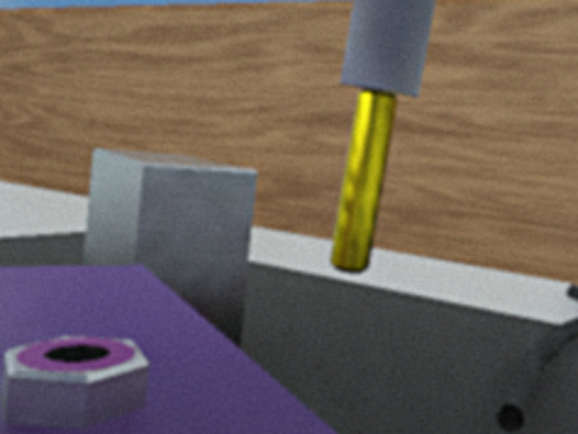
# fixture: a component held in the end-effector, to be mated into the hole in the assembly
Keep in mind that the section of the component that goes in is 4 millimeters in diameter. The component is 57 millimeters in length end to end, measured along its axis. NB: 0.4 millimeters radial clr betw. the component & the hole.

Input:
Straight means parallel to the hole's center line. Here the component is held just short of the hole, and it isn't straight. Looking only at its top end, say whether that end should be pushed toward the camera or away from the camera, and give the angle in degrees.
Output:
Away from the camera, 3°
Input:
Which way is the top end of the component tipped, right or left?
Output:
It's tipped right.
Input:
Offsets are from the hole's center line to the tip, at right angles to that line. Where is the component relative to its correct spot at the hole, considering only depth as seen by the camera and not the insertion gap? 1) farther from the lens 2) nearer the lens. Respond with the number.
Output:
1
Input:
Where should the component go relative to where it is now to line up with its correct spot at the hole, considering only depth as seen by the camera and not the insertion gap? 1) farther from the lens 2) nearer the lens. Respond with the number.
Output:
2
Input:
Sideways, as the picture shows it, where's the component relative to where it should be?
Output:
Too far right
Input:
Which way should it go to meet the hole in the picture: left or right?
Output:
Left
